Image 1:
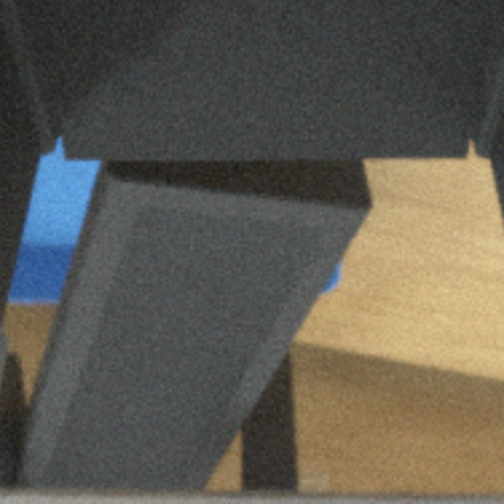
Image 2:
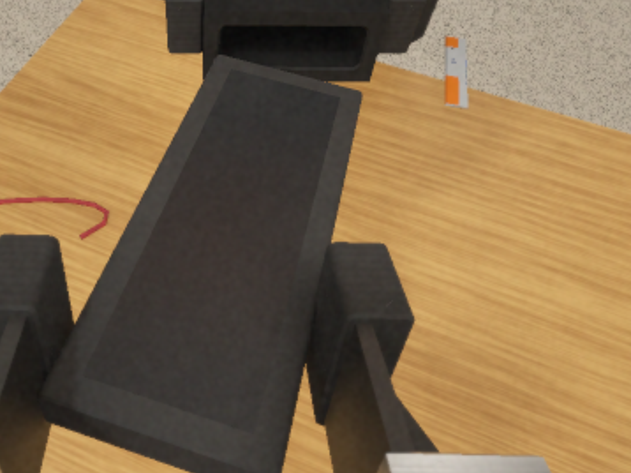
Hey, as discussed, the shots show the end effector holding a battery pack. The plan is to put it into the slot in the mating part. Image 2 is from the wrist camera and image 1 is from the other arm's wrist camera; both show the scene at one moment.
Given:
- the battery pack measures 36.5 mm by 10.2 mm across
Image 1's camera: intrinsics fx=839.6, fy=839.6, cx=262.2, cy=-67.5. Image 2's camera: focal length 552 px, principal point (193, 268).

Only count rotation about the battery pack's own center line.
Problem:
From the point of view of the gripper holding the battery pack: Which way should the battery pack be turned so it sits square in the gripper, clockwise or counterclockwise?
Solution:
counterclockwise
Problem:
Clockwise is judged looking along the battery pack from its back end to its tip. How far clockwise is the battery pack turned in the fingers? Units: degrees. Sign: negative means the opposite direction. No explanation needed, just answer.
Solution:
4
